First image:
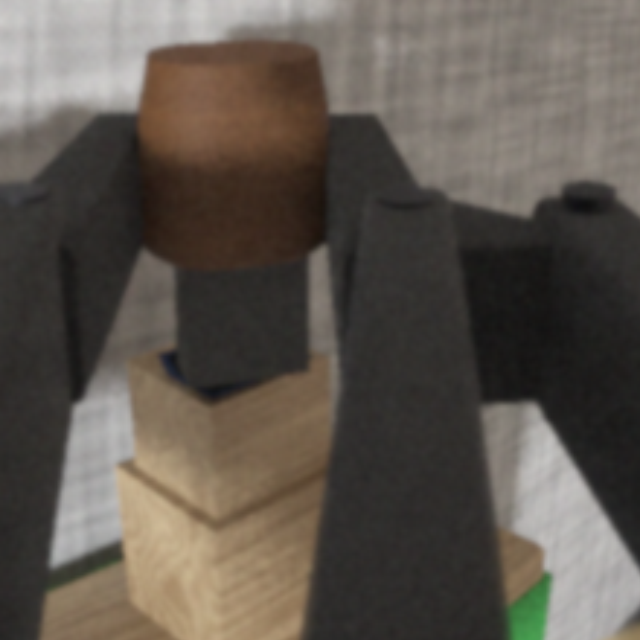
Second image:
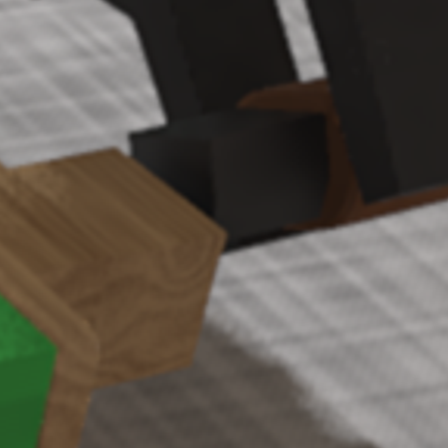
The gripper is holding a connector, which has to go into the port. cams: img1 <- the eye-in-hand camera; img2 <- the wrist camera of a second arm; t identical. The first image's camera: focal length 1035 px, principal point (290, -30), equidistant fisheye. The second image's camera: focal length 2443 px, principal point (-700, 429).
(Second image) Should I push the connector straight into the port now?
Not yet. Roll the connector 25 degrees counterclockwise, as seen from its tail end. Move the connector 0.007 m toward the bottom of the picture and 0.001 m to the far side. Then guide it straight in.
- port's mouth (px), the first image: (227, 359)
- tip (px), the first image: (237, 359)
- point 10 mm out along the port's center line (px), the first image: (224, 287)
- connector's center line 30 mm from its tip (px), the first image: (233, 116)
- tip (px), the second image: (171, 189)
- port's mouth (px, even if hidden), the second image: (153, 255)
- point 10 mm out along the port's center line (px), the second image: (229, 238)
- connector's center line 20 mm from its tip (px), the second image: (324, 152)
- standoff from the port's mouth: 0.003 m
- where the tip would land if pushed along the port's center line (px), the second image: (146, 194)
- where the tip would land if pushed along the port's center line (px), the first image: (238, 383)

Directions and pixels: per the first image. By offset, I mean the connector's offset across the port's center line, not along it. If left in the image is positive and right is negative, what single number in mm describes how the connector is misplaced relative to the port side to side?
-1 mm

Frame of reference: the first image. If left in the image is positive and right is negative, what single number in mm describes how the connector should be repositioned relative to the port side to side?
+1 mm

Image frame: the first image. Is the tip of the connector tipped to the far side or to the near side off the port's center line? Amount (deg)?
far side, 1 degree
